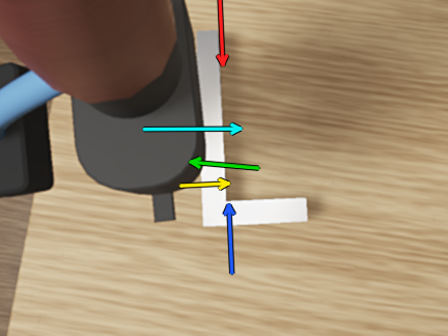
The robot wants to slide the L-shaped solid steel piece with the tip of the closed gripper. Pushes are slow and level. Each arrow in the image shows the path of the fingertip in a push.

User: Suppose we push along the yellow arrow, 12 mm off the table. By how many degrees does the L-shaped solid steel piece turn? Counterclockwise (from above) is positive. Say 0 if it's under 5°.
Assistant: 16
